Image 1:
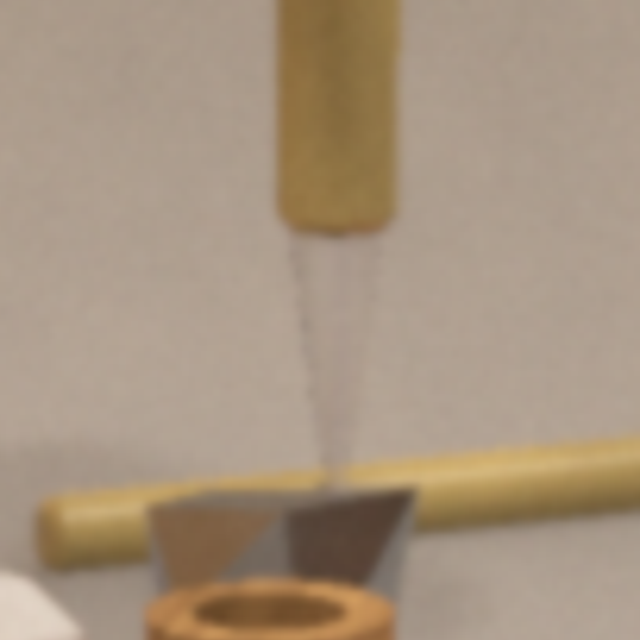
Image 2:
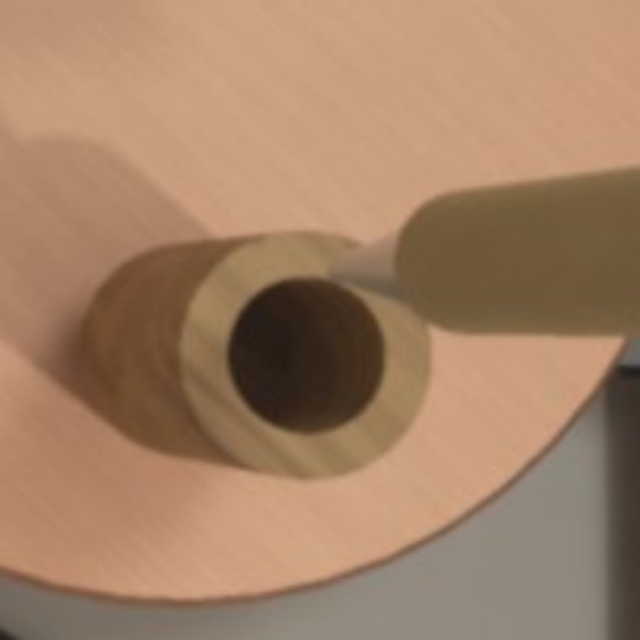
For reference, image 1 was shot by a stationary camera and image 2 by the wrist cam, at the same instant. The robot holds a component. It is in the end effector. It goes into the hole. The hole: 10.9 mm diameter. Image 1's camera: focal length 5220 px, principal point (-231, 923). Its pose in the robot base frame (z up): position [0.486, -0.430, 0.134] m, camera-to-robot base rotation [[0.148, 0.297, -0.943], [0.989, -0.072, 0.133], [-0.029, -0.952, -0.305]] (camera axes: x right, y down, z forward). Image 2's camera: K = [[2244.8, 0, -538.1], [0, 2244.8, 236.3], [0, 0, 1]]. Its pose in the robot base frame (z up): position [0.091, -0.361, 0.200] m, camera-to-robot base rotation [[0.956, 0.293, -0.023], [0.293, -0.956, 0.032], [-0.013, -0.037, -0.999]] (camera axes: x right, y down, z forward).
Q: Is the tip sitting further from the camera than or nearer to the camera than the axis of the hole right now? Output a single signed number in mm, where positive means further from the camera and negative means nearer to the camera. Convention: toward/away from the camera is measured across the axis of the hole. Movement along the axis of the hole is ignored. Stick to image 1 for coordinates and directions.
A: 3.4
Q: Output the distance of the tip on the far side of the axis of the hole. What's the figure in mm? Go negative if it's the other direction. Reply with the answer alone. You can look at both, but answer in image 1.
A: 3.4
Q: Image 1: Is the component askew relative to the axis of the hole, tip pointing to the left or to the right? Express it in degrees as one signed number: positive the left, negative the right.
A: 0
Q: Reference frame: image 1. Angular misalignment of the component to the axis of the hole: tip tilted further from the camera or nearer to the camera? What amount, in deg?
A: 0°
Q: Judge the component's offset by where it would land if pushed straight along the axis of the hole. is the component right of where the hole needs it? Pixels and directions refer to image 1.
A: yes
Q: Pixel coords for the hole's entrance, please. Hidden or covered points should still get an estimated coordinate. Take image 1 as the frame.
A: (268, 611)
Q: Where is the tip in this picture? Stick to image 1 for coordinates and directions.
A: (335, 498)
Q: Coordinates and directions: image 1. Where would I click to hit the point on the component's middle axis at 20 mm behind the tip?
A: (337, 211)
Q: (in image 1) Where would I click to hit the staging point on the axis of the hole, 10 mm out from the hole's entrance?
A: (269, 469)
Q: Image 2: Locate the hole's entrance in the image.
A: (306, 355)
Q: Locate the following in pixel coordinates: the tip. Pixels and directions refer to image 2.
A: (336, 270)
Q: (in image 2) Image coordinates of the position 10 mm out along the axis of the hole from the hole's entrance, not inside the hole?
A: (362, 357)
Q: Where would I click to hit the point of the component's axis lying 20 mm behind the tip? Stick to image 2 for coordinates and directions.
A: (468, 262)
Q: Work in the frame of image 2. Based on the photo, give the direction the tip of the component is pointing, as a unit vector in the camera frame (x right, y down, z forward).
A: [0.01, 0.04, 1.00]
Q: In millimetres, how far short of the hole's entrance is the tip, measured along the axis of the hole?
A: 7.2 mm
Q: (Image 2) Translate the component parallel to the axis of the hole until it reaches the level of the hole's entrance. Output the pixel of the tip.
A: (297, 272)
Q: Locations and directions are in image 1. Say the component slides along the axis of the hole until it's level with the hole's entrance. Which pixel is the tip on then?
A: (335, 599)
